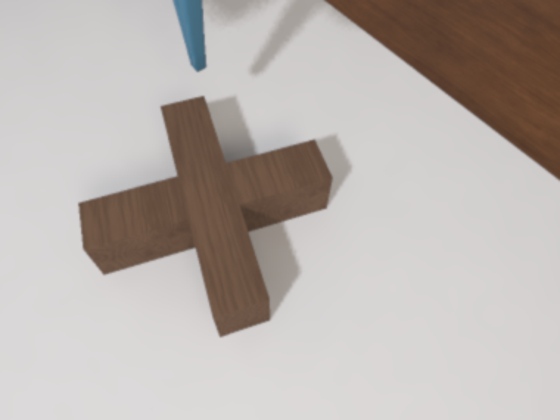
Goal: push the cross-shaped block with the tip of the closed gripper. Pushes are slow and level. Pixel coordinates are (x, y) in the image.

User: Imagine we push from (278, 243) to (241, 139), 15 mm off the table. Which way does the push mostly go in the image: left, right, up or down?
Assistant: up

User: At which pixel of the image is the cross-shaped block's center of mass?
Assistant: (211, 205)

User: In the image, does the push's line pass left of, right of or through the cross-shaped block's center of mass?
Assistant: Right of it

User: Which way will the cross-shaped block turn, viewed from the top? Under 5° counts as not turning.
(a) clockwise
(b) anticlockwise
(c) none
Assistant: b
